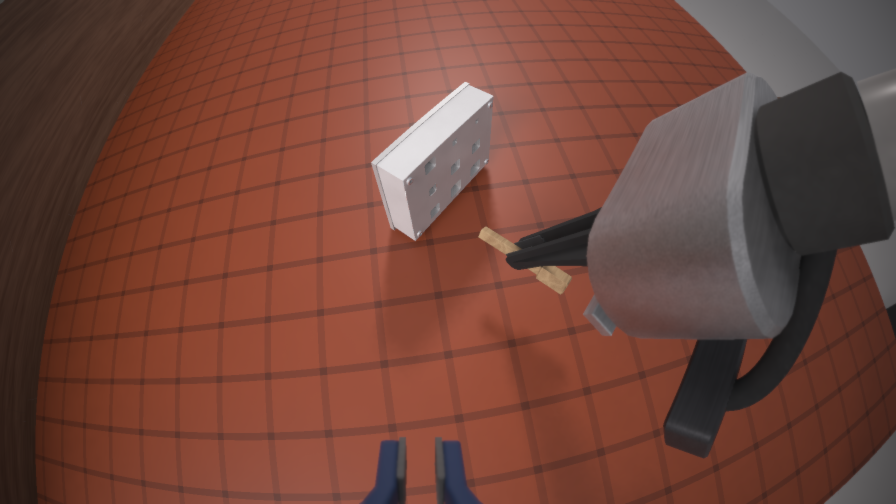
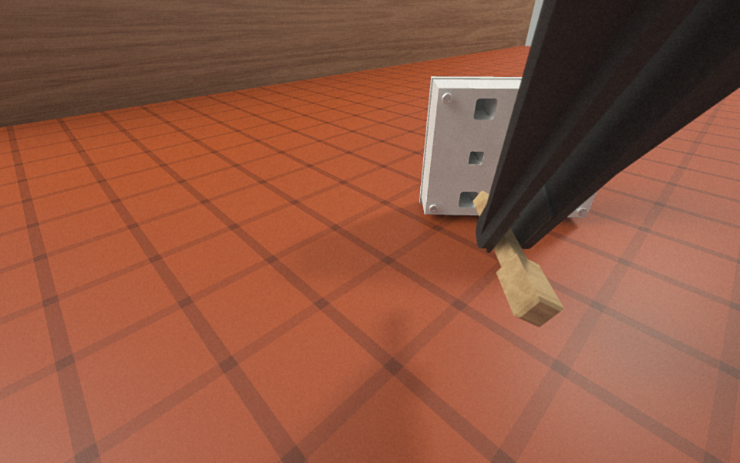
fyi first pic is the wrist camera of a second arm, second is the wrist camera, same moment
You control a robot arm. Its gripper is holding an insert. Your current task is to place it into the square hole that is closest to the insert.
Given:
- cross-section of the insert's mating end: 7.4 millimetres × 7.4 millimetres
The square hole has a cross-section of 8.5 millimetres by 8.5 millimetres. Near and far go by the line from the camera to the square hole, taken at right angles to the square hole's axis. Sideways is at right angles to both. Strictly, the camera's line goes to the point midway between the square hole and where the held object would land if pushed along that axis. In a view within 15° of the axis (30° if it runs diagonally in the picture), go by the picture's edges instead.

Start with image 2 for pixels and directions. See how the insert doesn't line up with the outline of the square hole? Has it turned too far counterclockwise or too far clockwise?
clockwise
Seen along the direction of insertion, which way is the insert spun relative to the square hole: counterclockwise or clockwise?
It's spun clockwise.
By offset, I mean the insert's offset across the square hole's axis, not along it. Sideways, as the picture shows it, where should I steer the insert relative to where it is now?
Further right
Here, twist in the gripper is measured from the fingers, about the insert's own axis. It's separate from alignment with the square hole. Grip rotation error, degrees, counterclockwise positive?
-29°
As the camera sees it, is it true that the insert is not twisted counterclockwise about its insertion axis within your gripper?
Yes
